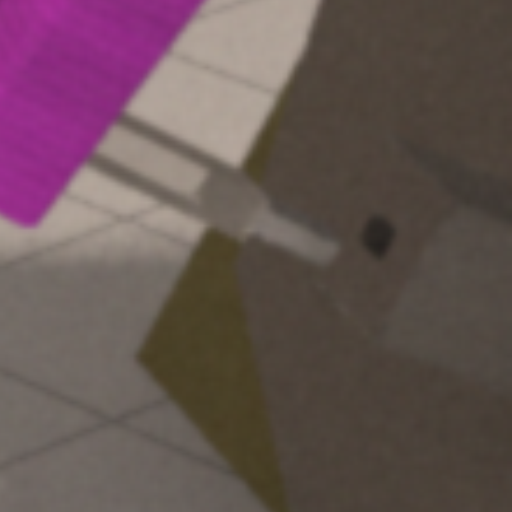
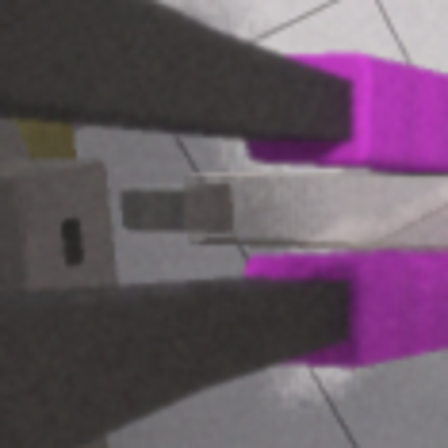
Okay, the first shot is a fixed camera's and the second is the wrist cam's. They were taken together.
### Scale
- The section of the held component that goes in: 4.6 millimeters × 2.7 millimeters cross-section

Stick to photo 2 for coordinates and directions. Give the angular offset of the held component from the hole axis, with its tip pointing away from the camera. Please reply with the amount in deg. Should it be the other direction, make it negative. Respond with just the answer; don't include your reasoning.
+4
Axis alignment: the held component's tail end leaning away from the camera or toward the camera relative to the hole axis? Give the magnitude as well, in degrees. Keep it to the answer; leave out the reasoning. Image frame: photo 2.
Toward, 4°
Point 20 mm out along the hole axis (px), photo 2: (253, 242)
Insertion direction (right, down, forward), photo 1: [0.90, 0.34, 0.26]
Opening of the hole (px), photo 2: (72, 242)
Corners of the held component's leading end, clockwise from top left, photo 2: (118, 185), (137, 182), (141, 227), (122, 231)
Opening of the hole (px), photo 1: (378, 235)
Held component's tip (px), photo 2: (130, 206)
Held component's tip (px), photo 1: (323, 246)
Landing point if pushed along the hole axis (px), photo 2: (80, 207)
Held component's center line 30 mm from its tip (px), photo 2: (402, 210)
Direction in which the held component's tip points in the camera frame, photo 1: [0.87, 0.41, 0.27]
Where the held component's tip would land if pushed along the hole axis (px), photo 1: (383, 269)
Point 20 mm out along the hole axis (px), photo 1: (169, 152)
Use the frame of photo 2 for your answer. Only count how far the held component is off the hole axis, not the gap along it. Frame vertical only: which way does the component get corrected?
Toward the bottom
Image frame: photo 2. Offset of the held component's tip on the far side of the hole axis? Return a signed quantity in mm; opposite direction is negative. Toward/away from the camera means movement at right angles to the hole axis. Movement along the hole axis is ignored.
+1.2
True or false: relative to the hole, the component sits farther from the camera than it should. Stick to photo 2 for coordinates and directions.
True
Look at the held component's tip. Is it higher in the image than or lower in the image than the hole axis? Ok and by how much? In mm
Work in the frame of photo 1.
Lower, 2.4 mm
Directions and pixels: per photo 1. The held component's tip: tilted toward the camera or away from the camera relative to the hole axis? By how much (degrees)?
0°
